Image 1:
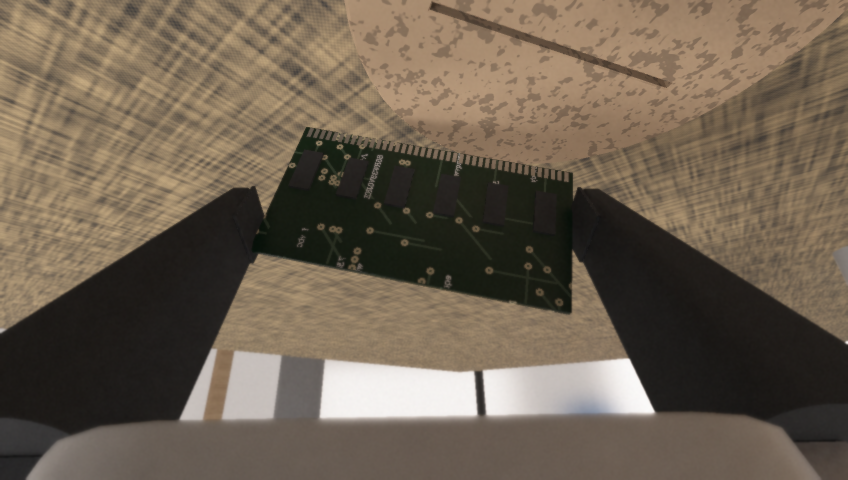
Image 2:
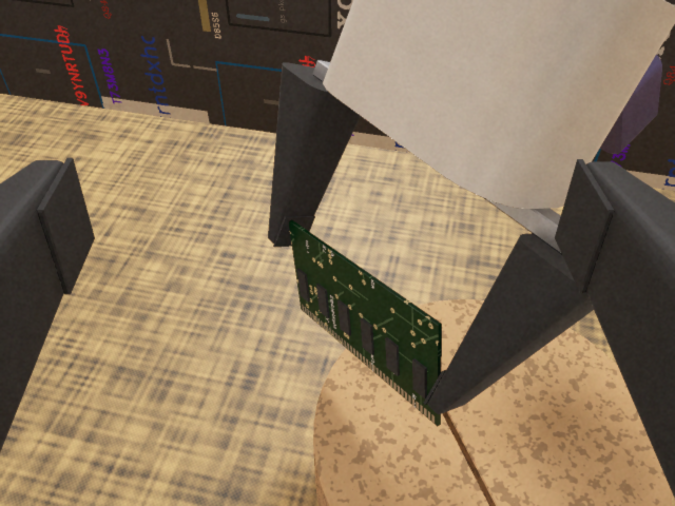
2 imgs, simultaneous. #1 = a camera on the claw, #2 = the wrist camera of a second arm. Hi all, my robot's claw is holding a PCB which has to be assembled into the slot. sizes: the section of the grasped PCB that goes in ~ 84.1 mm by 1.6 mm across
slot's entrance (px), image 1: (564, 51)
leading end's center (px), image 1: (436, 150)
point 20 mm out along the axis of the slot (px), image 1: (577, 102)
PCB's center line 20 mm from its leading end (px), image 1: (424, 203)
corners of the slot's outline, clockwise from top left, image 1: (437, 4), (669, 83), (663, 88), (434, 12)
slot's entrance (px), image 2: (457, 437)
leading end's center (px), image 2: (362, 360)
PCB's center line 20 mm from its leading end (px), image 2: (359, 320)
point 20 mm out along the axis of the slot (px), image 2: (465, 409)
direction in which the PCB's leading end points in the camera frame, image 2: [0.08, 0.83, 0.55]
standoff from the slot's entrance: 22.5 mm
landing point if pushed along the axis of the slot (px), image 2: (361, 392)
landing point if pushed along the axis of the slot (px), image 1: (434, 96)

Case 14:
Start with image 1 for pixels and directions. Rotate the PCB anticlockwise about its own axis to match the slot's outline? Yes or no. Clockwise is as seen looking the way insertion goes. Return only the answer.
no

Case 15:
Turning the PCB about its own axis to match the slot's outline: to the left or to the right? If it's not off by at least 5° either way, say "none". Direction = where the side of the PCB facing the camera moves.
right

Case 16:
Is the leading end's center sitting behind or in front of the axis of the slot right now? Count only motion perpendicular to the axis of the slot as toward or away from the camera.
behind

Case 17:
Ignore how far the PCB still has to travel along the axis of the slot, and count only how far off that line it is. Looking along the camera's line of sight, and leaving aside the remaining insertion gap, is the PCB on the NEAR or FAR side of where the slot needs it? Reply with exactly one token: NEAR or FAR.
FAR

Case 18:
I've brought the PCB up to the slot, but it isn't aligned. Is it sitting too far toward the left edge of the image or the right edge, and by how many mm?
The left edge, 41.4 mm

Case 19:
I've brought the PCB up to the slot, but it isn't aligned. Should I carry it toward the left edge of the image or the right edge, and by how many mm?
The right edge, 41.4 mm

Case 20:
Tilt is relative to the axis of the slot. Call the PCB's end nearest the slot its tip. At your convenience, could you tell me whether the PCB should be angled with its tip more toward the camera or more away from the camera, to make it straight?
Toward
